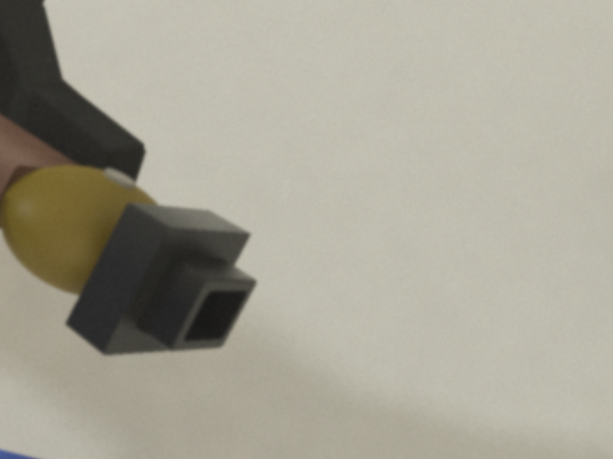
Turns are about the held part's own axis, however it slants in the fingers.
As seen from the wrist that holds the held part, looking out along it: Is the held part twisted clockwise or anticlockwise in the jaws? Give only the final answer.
Anticlockwise

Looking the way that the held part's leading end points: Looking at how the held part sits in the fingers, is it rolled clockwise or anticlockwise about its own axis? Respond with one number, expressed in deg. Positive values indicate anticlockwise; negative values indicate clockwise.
+19.0

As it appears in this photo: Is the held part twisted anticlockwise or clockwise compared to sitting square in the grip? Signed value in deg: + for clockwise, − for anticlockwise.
+19.0
